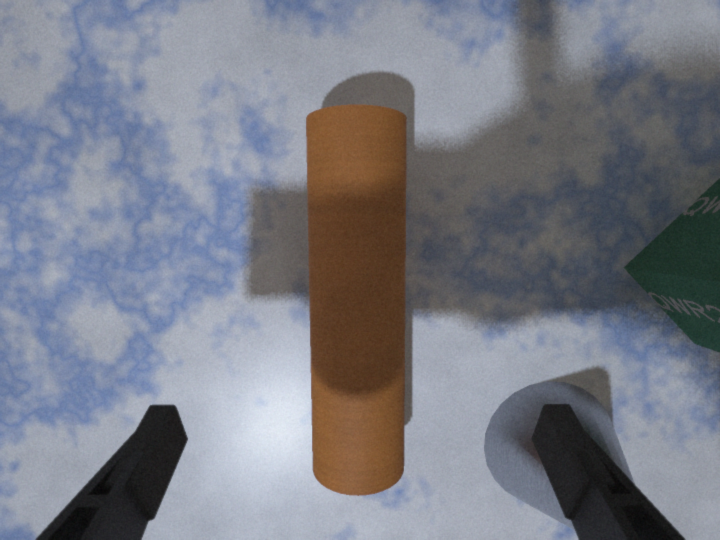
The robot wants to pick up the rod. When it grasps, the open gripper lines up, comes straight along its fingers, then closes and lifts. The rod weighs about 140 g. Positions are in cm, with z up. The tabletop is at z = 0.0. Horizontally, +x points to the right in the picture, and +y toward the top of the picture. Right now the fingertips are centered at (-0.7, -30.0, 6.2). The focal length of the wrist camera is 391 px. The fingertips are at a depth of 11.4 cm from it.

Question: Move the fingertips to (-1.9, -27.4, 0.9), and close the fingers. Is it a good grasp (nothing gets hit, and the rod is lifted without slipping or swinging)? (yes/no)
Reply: yes
